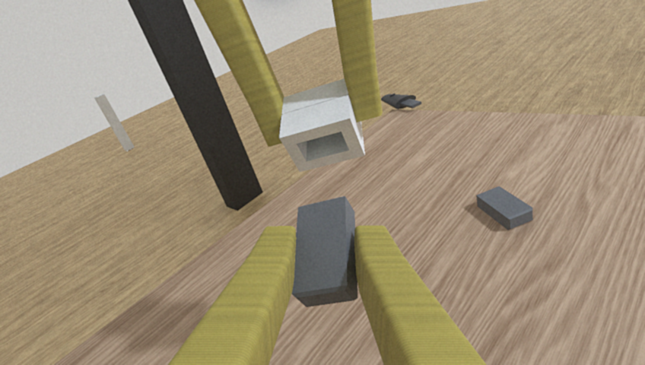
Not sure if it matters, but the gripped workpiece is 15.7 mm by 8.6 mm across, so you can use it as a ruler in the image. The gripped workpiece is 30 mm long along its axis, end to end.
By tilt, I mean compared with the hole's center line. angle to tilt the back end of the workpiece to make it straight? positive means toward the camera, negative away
+2°

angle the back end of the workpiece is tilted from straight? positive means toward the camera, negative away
-2°

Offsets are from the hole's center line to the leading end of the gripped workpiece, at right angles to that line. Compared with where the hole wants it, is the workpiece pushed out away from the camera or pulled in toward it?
Pushed out

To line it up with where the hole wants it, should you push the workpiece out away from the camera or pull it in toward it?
Pull in

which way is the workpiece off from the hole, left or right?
right

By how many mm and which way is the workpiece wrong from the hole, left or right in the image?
1.0 mm right

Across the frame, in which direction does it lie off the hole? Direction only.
right

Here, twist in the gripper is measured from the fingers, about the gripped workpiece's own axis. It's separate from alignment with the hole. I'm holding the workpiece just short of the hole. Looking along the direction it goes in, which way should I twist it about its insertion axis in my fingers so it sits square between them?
Clockwise

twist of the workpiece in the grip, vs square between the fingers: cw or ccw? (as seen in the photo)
ccw

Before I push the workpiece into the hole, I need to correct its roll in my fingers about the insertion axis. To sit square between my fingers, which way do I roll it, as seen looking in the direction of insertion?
Clockwise

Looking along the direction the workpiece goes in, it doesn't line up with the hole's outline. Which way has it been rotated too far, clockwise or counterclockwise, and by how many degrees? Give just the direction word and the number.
counterclockwise 3

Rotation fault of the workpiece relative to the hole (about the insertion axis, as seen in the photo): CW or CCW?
CCW
